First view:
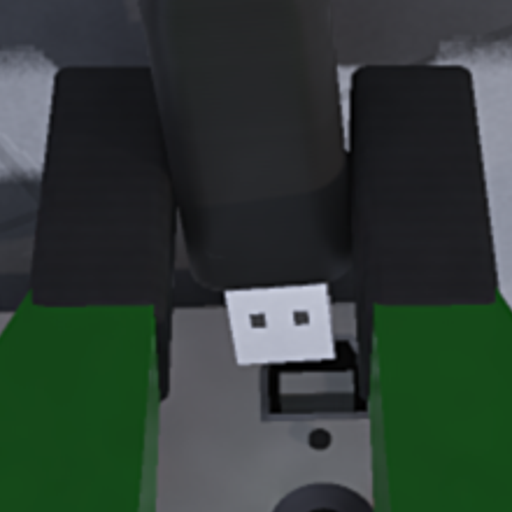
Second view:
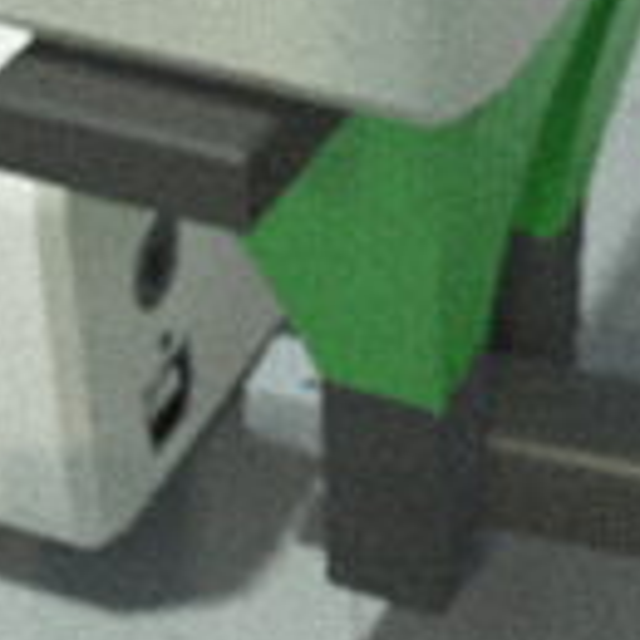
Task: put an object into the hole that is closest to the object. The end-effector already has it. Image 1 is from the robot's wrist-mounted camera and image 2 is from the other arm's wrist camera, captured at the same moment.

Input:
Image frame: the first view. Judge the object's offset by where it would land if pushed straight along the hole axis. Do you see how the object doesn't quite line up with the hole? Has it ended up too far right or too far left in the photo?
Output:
It's ended up too far left.
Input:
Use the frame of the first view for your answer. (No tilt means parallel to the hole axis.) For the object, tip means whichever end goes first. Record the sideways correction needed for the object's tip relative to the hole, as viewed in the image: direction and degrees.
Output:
Left, 4.5°
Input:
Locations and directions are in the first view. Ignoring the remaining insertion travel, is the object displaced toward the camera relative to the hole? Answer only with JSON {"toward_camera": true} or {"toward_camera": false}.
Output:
{"toward_camera": true}
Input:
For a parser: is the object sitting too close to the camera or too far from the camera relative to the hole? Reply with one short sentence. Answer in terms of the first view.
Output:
It is too close to the camera.
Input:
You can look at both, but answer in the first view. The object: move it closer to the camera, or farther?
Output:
Farther
